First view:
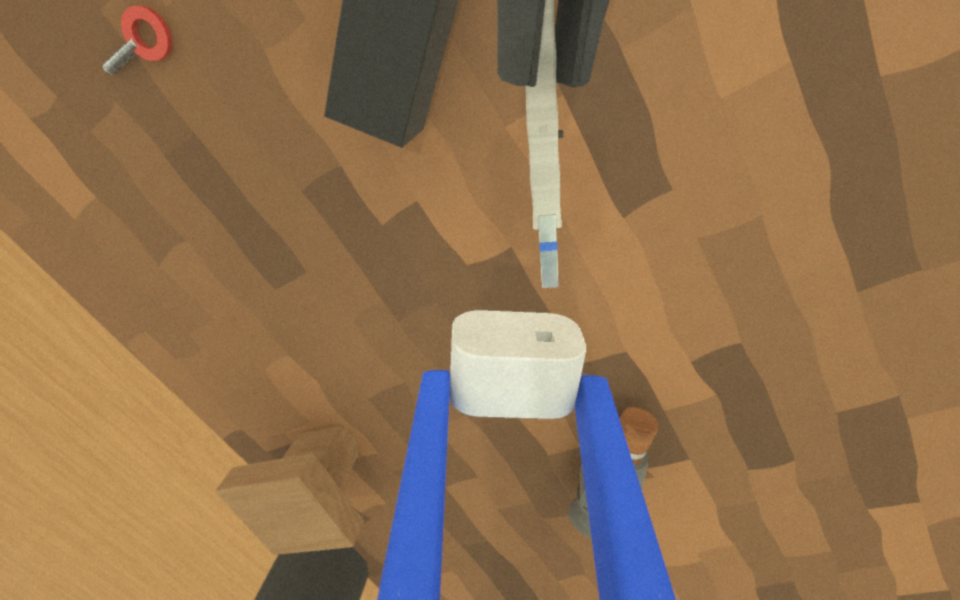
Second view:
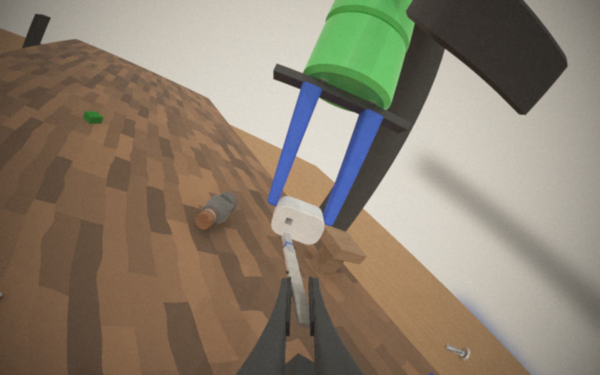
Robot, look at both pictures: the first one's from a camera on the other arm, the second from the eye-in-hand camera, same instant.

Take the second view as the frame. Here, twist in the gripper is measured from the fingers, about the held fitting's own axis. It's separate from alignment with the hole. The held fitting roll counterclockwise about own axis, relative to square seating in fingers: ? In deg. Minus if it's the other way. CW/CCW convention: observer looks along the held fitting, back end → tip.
-28
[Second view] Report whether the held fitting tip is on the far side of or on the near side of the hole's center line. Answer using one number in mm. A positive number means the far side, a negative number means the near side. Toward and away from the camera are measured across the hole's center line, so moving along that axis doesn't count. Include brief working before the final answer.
The second view: tip at (285, 235), hole at (288, 221)
The first view: tip at (550, 283), hole at (544, 336)
Let g be the gap along the axis, d the offset away from the second view's camera, and s the offset to the right in the second view
s ≈ -0.8 mm
In the second view it looks 7.7 mm out along the axis: 0.43 g + 0.9 d + 0.01 s = 7.7
In the first view it looks 11.6 mm out along the axis: 0.83 g + 0.49 d - 0.26 s = 11.6
Solving: g = 12.1 mm, d = 2.8 mm
Answer: 2.8
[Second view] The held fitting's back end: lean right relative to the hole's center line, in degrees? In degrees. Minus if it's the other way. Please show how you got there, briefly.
Tip at (285, 235)
50 mm back along its center line: (301, 305)
If it were straight, that would be at (279, 299)
The difference has a component of 22.1 px right
At about 2.7 px/mm, that's 22.1 / 2.7 = 8.2 mm
Its back end leans asin(8.2 / 50) = 9° that way, so its tip points left
Answer: 9
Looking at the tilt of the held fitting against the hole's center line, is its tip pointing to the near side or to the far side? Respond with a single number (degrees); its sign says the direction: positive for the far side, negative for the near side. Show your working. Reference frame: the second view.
If it were straight, the held fitting would be seen about 29° from end-on
It's seen about 33° from end-on
Its back end leans 33 - 29 = 4° to the far side, so its tip points to the near side
Answer: -4
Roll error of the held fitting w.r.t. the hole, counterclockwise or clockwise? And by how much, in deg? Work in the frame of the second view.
clockwise, 5 degrees
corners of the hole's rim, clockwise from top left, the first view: (534, 331), (552, 331), (555, 342), (536, 341)
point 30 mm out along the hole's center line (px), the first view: (564, 209)
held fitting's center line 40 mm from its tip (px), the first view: (540, 86)
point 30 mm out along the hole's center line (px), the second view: (286, 249)
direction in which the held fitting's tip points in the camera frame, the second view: [-0.16, -0.37, 0.92]
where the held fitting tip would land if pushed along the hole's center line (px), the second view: (286, 225)
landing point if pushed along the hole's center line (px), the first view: (543, 329)
